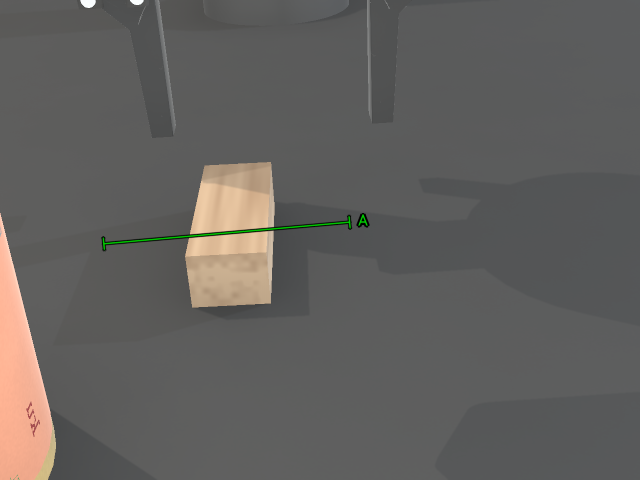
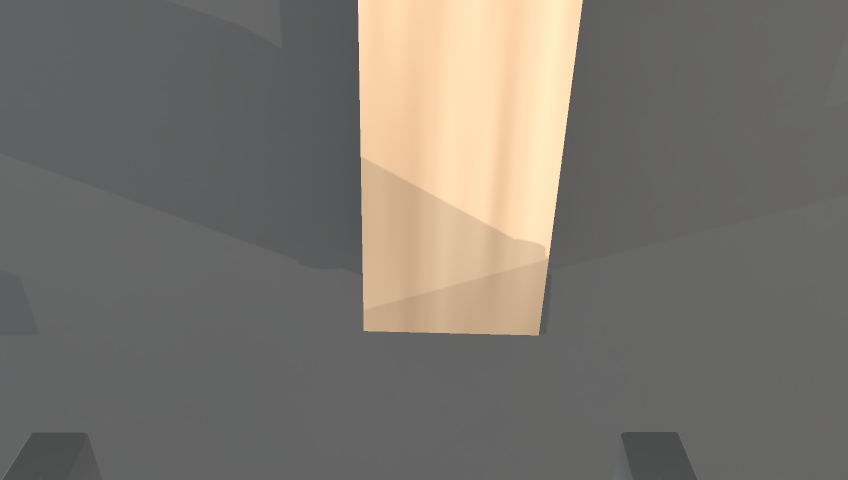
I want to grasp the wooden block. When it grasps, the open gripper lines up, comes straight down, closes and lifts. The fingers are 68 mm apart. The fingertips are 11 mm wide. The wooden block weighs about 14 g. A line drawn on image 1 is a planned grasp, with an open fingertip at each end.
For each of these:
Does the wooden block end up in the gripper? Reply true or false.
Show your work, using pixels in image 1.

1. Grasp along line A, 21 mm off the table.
Open fingertips: (103, 243) and (349, 222)
Way in: clear.
Between the pads: nothing. They close 4 mm short of it.
Answer: false
